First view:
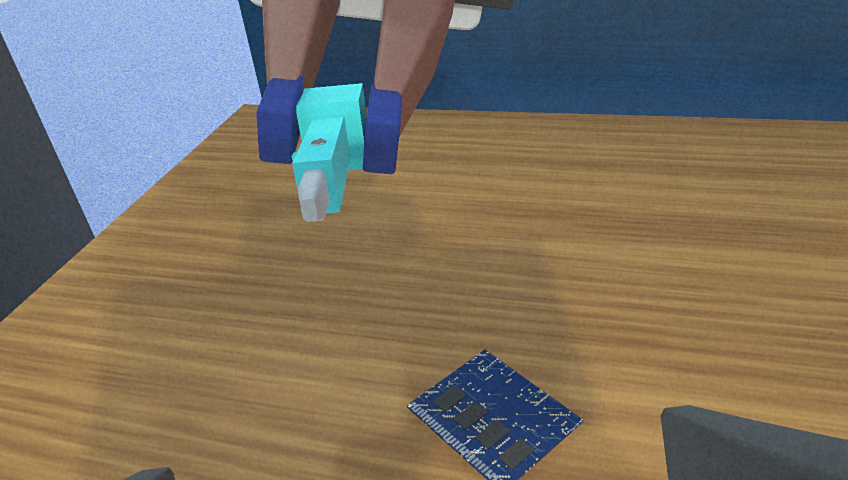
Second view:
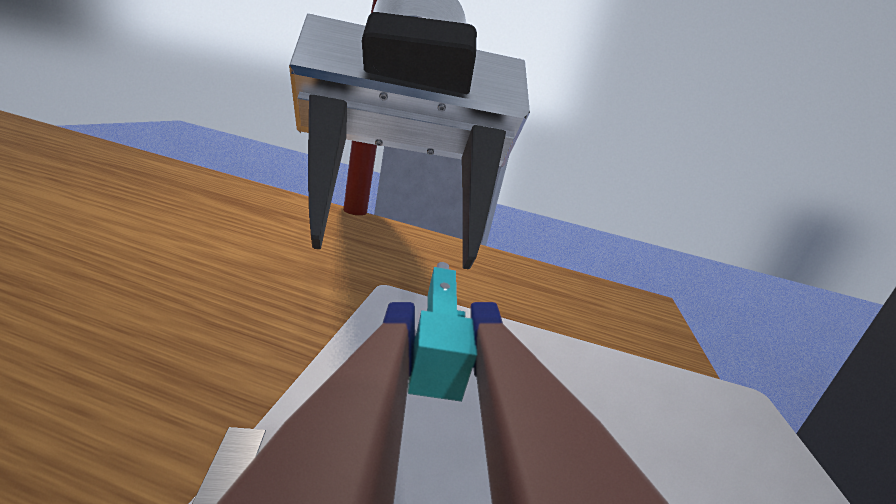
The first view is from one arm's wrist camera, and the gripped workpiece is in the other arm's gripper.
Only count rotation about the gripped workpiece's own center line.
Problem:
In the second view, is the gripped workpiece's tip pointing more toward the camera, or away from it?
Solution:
Away
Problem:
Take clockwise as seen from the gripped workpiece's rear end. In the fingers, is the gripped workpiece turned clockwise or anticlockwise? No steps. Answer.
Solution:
Clockwise
